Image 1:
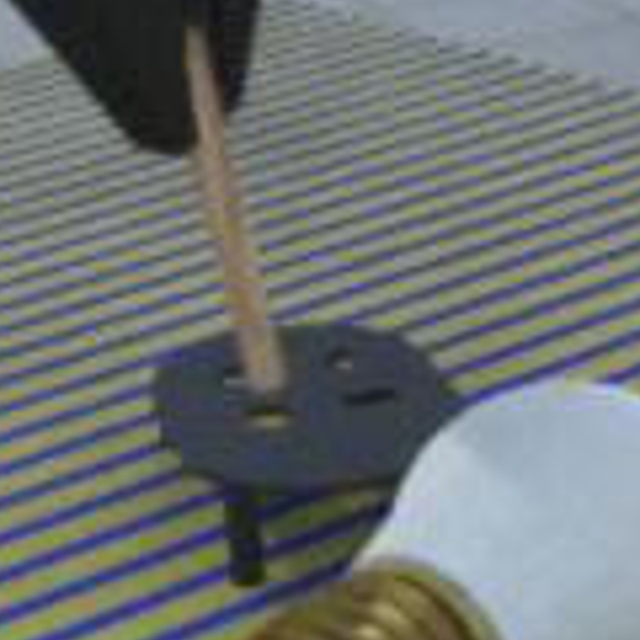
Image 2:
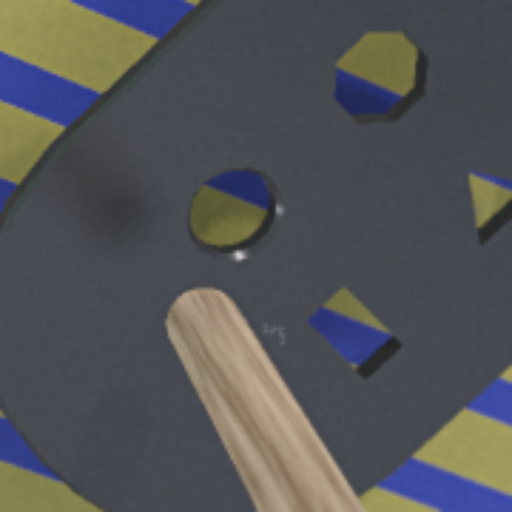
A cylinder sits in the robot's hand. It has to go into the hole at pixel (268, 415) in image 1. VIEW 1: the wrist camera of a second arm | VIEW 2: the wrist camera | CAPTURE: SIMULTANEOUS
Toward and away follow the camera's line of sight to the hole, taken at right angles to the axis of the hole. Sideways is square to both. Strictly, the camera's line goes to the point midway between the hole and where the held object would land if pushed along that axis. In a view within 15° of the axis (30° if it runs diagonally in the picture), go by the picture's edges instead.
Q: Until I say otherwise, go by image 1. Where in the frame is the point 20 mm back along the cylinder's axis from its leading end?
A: (235, 255)
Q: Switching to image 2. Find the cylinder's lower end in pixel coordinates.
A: (203, 322)
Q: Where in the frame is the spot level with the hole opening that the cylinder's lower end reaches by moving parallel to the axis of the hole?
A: (160, 266)
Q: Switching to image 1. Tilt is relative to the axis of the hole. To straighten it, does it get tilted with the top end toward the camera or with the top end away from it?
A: Top away
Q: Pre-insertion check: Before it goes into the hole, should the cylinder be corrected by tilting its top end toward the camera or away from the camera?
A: Its top end should be tilted 5° away from the camera.
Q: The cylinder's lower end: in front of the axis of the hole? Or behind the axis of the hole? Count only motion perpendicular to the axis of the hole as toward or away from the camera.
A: in front
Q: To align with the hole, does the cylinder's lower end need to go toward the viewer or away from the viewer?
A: away
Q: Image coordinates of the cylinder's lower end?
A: (268, 381)
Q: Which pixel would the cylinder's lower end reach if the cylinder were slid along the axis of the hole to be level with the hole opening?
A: (272, 436)
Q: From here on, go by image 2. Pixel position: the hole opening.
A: (235, 214)
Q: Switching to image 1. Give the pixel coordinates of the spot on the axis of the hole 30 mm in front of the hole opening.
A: (252, 220)
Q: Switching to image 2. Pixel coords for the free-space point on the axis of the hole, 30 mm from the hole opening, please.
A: (434, 433)
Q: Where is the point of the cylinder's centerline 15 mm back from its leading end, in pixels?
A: (260, 422)
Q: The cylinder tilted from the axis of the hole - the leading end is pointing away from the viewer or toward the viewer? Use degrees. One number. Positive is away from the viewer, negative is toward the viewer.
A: 9
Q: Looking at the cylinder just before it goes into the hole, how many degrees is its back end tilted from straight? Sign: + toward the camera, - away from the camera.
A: +9°
